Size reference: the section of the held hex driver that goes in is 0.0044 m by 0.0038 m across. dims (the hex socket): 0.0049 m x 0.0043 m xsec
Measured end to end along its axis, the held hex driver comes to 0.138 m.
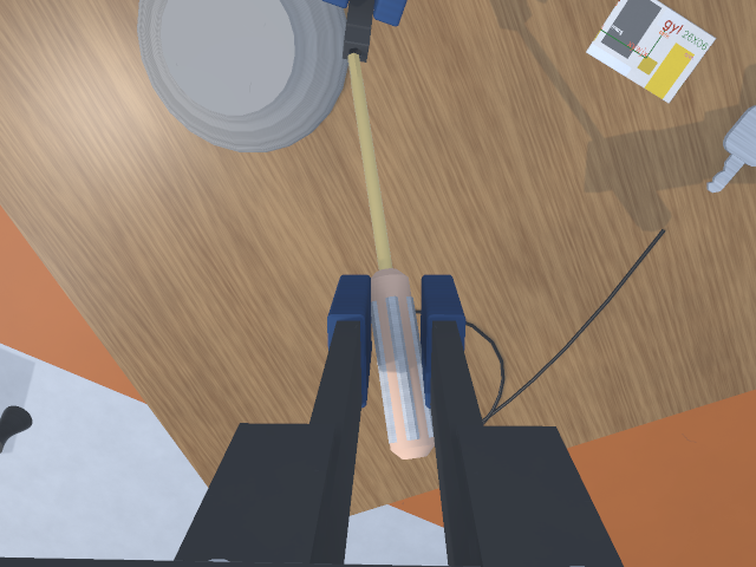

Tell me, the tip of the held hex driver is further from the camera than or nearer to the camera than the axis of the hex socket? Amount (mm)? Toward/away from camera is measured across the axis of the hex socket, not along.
1 mm nearer
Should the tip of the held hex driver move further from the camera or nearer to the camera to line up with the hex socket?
Further
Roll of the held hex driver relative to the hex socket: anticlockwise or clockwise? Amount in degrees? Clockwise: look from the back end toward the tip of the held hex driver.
Unclear from this view: somewhere between 25.0° clockwise and 10.0° anticlockwise. I'd look again from closer, or from another side.
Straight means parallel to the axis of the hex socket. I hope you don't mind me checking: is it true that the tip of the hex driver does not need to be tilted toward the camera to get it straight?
No
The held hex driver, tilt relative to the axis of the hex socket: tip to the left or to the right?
Left
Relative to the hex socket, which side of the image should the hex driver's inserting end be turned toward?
Right
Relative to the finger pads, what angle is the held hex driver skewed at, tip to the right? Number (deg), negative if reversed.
-8.7
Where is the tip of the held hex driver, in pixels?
[353, 56]
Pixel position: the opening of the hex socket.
[355, 52]
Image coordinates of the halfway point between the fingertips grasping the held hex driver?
[396, 314]
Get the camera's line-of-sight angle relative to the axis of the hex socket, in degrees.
52.7
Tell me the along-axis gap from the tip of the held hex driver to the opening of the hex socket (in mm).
3
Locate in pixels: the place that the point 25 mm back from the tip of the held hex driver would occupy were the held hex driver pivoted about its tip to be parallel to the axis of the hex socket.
[345, 118]
